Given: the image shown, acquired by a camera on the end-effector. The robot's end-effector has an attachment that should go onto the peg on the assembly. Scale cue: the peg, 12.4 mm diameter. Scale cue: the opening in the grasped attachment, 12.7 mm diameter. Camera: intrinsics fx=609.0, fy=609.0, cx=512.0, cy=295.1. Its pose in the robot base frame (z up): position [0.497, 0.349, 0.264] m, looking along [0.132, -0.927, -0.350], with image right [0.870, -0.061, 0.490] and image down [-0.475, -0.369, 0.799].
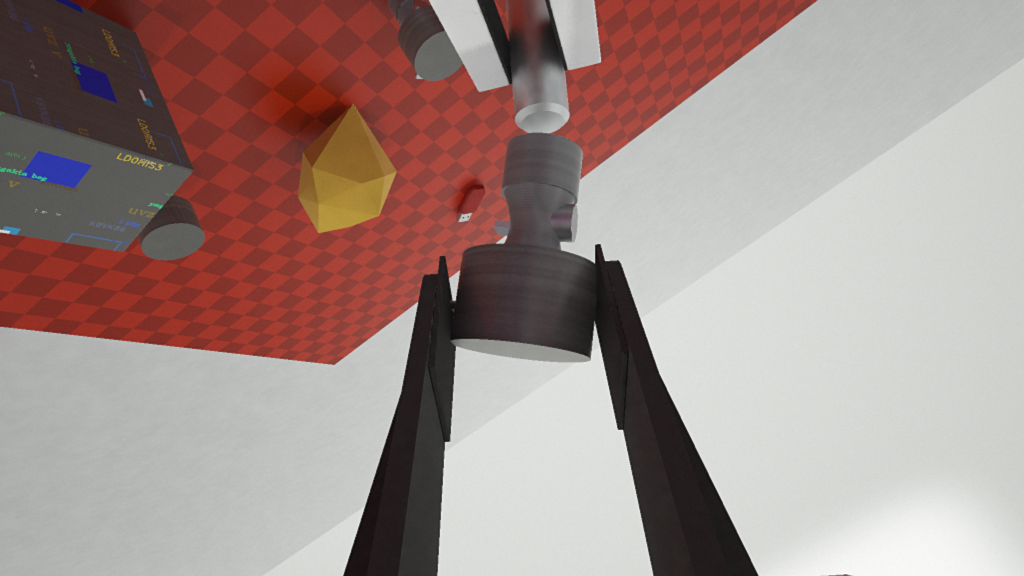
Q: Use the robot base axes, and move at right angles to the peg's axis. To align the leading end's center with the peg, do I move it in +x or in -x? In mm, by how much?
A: -x, 0.1 mm
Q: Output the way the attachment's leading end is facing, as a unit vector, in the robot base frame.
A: [0.60, 0.17, -0.78]
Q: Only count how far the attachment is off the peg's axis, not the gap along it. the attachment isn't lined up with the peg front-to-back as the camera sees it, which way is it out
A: back, away from the camera
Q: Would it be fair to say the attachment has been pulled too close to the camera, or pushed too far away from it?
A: pushed
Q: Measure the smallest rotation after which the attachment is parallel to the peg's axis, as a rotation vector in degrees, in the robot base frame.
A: [-3, 11, 0]
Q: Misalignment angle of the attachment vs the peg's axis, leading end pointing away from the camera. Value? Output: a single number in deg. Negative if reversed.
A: -3
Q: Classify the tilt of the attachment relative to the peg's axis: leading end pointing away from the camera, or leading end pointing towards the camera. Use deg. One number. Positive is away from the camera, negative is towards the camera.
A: -3
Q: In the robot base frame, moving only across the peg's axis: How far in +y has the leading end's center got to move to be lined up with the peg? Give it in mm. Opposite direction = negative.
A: 1.5
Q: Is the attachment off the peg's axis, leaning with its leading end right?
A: Yes
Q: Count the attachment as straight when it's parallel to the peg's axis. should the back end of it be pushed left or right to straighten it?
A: right
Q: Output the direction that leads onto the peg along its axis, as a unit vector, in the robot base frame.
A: [0.43, 0.12, -0.89]
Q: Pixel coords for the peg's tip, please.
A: (542, 123)
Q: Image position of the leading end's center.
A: (544, 150)
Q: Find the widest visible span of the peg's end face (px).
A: 44 px
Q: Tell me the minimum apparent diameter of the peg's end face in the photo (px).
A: 23 px
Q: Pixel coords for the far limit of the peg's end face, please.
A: (543, 134)
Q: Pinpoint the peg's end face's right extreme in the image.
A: (564, 120)
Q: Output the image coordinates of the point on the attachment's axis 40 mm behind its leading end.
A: (523, 324)
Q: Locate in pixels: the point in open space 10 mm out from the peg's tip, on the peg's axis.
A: (546, 163)
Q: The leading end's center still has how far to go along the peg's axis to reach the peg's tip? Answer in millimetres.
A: 5.9 mm
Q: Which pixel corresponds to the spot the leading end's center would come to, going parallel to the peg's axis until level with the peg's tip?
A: (542, 126)
